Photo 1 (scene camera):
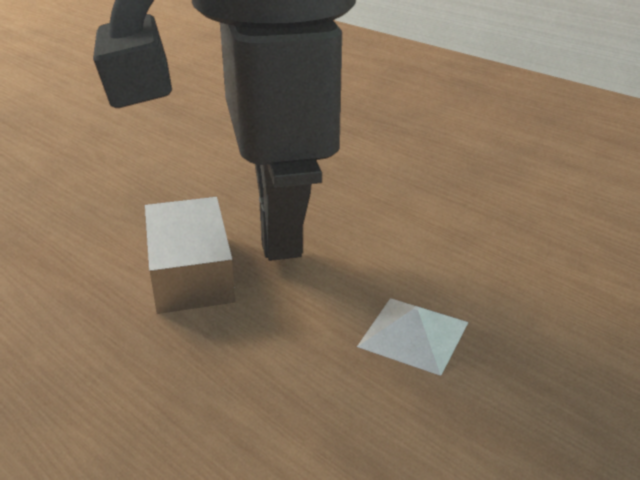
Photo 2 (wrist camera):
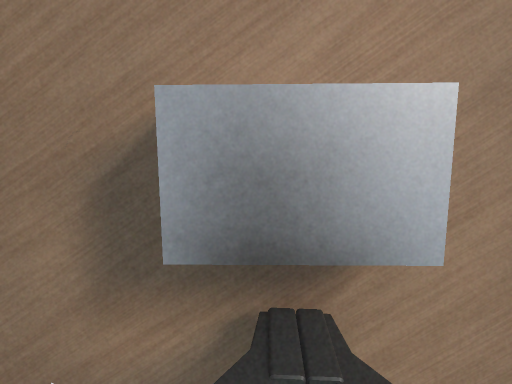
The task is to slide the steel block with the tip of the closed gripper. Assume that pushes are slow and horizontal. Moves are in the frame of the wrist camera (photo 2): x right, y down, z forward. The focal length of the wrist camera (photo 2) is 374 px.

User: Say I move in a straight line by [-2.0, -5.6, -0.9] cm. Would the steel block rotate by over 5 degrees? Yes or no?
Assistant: Yes
